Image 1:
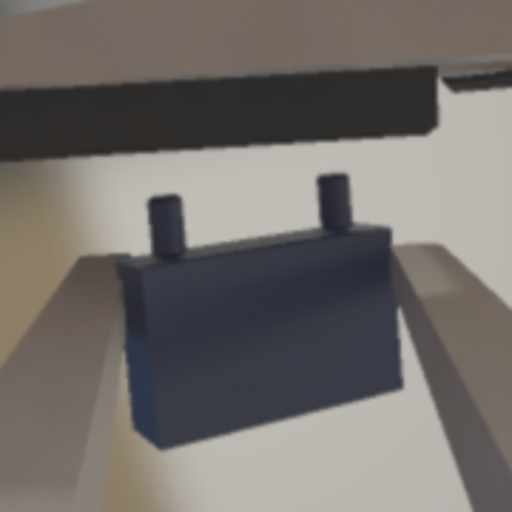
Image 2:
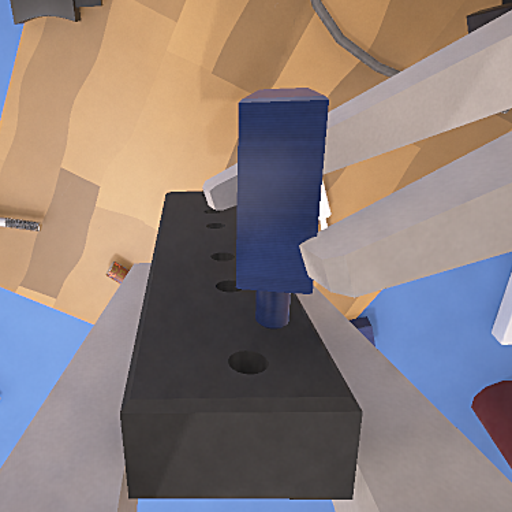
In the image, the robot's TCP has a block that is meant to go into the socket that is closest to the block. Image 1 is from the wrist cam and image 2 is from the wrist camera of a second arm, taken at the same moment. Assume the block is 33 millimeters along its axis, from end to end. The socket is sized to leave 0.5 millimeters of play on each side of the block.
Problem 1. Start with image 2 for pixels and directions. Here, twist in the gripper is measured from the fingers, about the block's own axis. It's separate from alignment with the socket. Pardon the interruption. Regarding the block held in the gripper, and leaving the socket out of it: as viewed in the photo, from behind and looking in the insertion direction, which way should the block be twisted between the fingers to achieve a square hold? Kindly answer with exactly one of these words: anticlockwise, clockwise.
anticlockwise
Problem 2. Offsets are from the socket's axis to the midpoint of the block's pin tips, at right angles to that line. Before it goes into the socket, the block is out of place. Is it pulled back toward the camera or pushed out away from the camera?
Pushed out
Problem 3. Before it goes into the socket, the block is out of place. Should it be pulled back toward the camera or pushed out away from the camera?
Pulled back
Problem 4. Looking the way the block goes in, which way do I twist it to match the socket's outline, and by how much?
Counterclockwise, 12.3°
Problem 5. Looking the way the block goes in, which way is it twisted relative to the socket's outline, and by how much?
Clockwise, 12.3°
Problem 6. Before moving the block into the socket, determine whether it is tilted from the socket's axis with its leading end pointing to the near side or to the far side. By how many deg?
2.1 degrees to the far side
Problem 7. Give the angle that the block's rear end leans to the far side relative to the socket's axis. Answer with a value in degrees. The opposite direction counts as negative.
-2.1
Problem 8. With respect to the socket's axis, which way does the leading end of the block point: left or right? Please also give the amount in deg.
0.8 degrees left
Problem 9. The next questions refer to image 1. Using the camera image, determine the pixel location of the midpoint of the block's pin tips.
[251, 183]
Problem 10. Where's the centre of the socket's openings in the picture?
[254, 144]
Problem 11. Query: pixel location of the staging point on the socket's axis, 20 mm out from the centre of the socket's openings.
[261, 278]
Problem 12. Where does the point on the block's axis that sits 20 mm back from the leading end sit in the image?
[264, 324]
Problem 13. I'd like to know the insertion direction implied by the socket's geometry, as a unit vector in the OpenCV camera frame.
[-0.06, -0.99, -0.09]
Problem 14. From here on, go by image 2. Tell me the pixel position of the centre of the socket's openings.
[237, 317]
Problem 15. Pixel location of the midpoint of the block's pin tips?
[273, 283]
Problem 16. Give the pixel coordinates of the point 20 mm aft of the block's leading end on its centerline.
[279, 173]
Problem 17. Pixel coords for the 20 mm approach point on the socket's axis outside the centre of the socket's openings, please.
[237, 208]
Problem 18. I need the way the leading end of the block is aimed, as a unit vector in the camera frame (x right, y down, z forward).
[0.05, 0.94, 0.35]
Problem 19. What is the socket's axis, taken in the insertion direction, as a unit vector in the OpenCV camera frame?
[0.05, 0.95, 0.31]
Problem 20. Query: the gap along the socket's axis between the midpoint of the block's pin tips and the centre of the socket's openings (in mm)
5
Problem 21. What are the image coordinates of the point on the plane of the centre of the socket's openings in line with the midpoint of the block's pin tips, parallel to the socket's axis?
[272, 309]
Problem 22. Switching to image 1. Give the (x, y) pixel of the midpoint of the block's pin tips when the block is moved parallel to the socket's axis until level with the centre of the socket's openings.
[249, 145]
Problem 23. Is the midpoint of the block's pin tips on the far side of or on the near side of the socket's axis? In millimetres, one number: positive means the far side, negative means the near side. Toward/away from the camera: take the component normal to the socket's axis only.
-7
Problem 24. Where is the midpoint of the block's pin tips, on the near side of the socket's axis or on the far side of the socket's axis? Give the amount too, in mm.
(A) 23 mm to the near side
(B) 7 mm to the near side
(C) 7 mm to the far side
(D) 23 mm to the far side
B
